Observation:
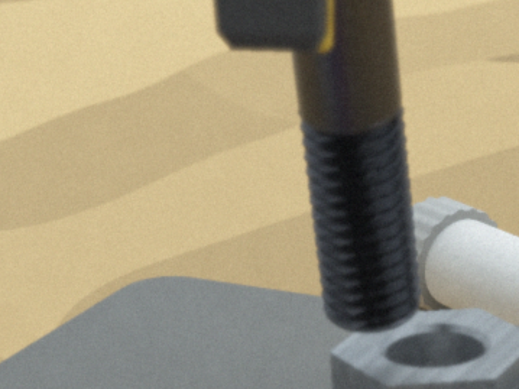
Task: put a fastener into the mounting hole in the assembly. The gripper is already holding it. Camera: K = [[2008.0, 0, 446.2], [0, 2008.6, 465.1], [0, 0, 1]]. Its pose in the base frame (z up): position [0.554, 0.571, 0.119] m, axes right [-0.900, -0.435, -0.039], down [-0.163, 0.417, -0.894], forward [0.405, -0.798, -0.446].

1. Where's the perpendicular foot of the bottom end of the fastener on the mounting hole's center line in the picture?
(433, 305)

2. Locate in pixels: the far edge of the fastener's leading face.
(371, 279)

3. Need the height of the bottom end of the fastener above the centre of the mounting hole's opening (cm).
0.43

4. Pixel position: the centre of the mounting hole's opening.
(434, 345)

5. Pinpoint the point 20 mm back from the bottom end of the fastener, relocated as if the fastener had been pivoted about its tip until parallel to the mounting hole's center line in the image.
(361, 112)

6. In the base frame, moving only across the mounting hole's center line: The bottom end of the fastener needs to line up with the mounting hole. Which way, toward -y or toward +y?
-y

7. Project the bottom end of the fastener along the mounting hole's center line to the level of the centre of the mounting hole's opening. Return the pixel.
(375, 345)

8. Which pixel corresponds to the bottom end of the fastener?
(372, 306)

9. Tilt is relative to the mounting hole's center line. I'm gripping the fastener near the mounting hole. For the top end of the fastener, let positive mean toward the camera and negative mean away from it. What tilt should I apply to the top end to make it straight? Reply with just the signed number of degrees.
-14

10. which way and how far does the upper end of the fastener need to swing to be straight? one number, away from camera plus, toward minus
+14°

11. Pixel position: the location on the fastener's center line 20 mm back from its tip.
(353, 133)

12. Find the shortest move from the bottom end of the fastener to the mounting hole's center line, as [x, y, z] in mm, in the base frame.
[-5.6, -2.3, 0.0]

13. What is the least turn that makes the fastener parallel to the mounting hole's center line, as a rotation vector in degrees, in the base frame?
[13, 4, 0]

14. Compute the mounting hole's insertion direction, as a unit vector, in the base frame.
[0.00, 0.00, -1.00]
